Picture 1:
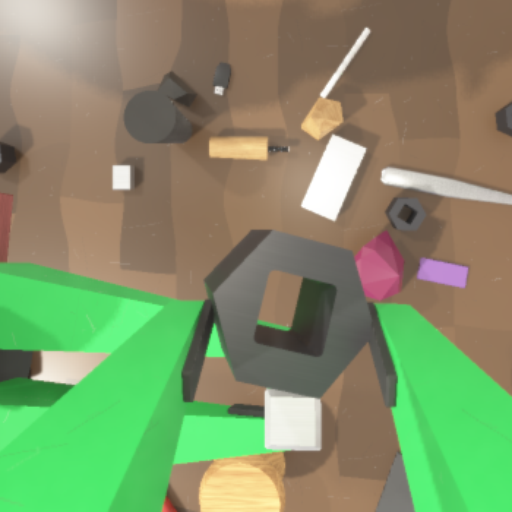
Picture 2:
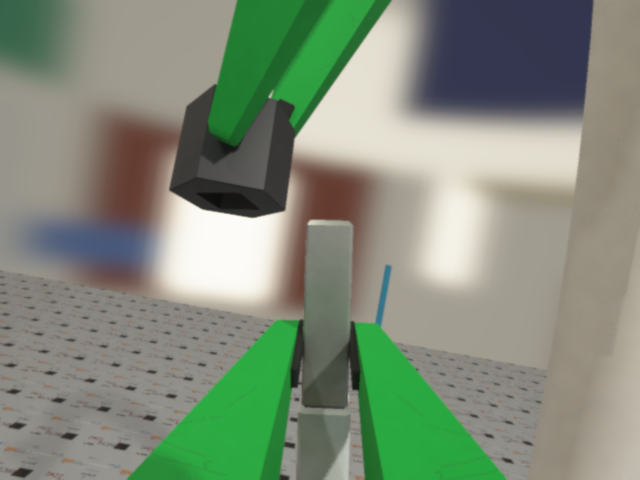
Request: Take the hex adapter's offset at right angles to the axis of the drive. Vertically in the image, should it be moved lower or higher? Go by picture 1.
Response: Lower

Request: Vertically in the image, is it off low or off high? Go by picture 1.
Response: High

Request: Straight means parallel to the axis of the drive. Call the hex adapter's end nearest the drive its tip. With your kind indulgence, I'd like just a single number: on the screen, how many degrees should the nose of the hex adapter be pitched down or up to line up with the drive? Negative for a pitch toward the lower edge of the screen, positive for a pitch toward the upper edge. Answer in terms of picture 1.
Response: -4°

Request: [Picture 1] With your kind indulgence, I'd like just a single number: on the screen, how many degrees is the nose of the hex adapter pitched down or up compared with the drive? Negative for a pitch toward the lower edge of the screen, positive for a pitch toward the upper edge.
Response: +4°

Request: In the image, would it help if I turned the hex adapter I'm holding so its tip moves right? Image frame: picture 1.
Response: Yes

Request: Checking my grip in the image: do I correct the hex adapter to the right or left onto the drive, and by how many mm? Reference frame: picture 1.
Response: Right, 4.8 mm

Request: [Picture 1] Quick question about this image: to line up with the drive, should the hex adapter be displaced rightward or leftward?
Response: It should be displaced rightward.

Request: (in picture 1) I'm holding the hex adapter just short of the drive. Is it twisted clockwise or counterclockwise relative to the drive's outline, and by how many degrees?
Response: Clockwise, 14 degrees.

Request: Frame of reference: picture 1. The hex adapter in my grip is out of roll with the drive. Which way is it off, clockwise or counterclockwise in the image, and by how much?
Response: Clockwise, by 14°.
